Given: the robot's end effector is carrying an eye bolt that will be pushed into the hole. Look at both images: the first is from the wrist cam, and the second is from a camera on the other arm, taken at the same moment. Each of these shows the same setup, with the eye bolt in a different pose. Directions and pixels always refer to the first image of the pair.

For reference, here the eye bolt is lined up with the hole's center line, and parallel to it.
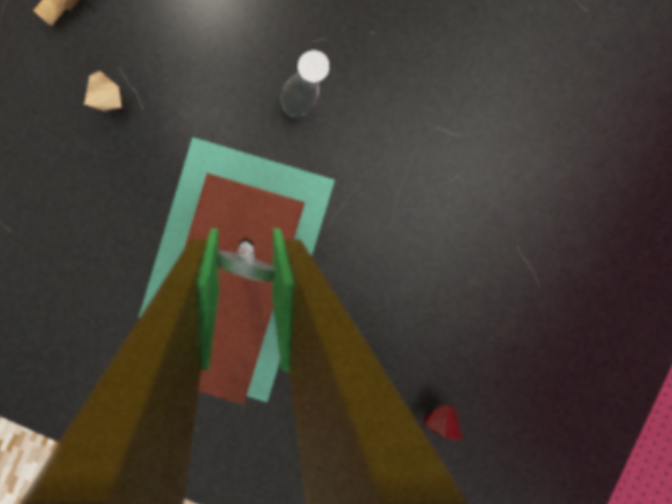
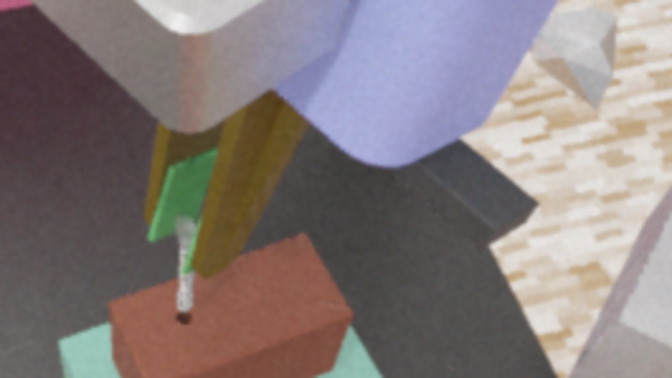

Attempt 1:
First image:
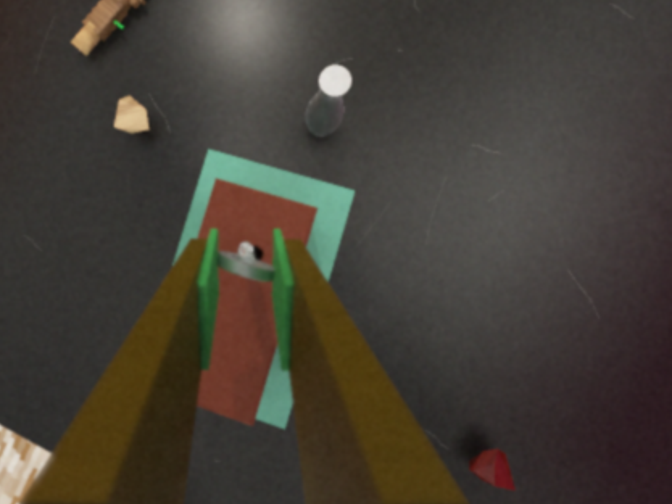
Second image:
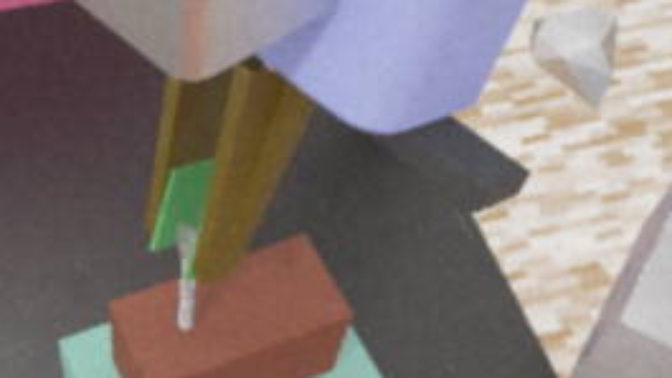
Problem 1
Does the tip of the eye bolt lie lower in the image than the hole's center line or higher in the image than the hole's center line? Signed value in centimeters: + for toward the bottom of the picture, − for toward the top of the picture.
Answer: -0.2
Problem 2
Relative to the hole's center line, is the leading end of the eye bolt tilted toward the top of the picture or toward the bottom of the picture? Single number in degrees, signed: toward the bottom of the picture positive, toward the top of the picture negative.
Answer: -4.5
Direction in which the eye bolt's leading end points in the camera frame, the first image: [0.00, -0.01, 1.00]

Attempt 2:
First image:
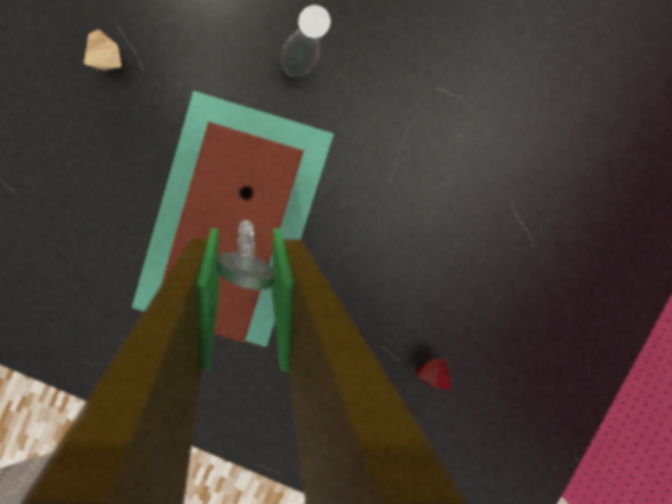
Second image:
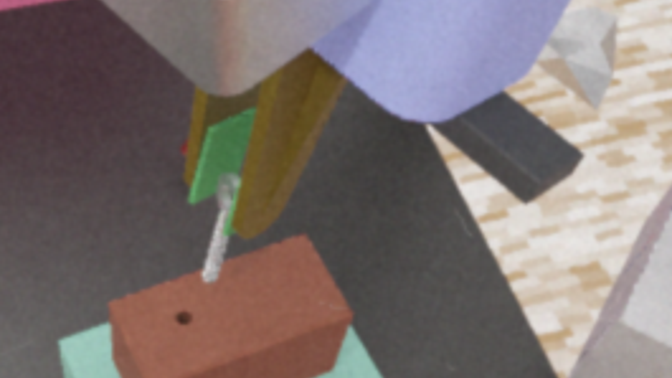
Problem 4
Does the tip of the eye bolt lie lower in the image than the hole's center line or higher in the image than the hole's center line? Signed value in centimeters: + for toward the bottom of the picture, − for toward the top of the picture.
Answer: +0.9
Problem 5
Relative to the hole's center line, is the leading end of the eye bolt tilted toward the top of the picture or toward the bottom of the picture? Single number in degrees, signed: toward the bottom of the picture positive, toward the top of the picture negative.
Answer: -8.6
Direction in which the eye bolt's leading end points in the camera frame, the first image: [0.00, -0.23, 0.97]

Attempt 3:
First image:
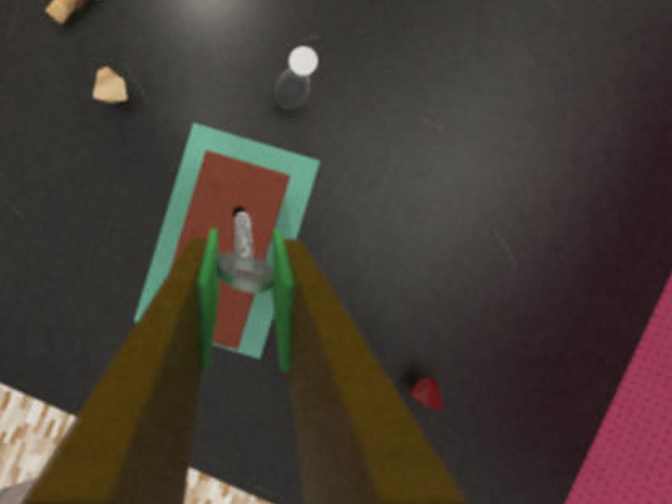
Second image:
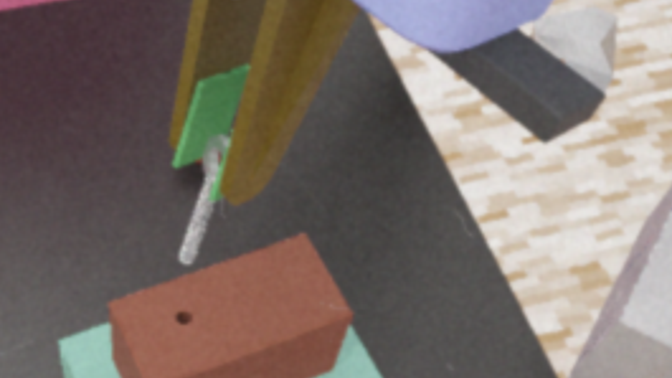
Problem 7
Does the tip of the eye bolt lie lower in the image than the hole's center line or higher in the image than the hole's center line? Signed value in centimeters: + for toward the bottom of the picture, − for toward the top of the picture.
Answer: +0.1
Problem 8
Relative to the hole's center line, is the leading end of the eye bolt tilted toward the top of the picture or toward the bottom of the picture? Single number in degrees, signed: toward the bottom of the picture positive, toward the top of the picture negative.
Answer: -17.5
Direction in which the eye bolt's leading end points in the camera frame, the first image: [-0.02, -0.31, 0.95]

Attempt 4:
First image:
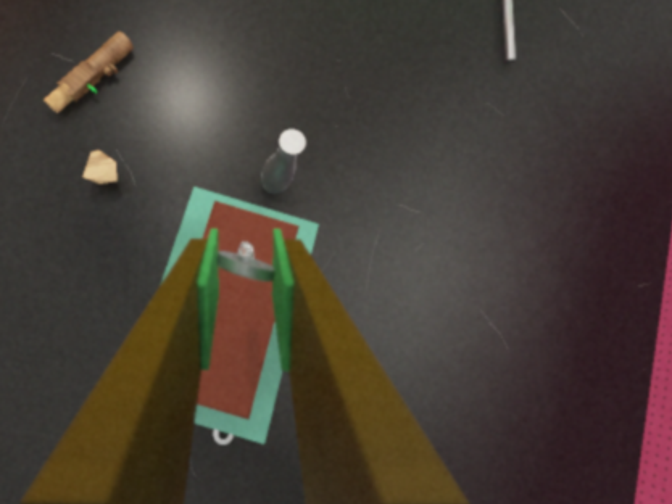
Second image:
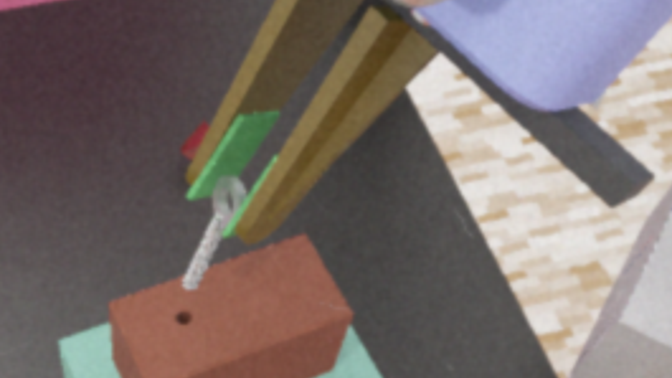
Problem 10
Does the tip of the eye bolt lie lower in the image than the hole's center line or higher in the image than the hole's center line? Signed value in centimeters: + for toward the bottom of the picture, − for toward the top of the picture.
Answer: -0.1
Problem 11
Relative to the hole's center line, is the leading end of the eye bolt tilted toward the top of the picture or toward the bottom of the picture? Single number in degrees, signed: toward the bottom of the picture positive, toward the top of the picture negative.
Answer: -15.5
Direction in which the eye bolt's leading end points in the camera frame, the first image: [0.00, -0.01, 1.00]

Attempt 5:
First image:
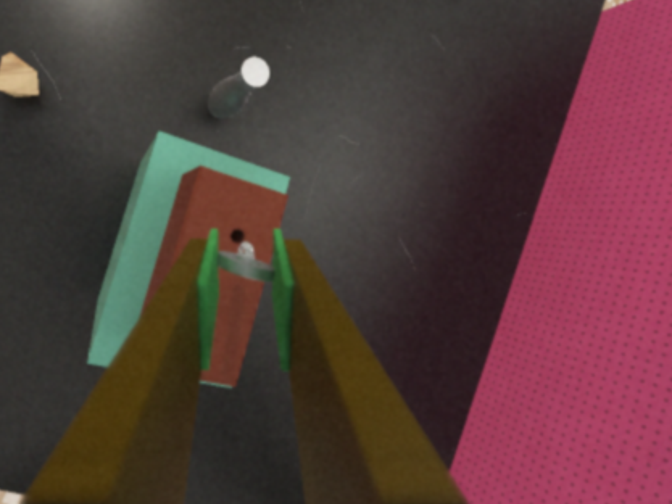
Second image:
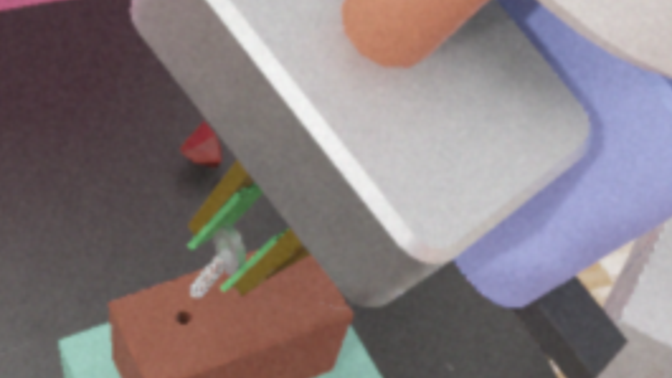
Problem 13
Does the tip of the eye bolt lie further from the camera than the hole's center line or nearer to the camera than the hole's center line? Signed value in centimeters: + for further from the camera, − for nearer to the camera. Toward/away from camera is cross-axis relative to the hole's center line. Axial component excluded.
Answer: -0.1
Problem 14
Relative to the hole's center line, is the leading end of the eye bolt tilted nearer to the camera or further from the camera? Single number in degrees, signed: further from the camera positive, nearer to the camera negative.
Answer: +17.2
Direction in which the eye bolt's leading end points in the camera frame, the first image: [0.00, -0.01, 1.00]
